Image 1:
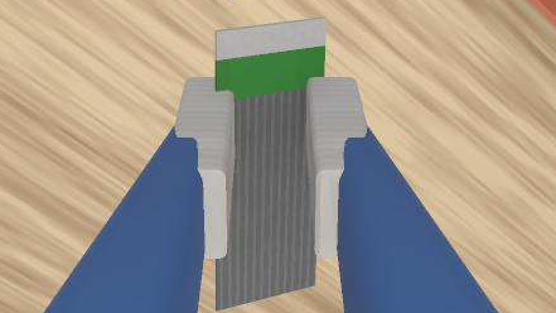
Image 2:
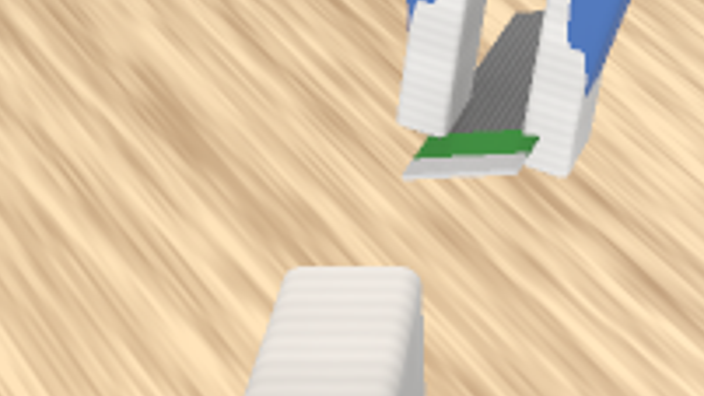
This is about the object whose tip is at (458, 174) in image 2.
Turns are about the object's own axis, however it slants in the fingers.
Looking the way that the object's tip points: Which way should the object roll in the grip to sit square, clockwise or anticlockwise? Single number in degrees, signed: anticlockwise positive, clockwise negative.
25.2
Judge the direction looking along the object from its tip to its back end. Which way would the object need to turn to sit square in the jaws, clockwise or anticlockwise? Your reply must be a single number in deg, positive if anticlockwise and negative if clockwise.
-25.2
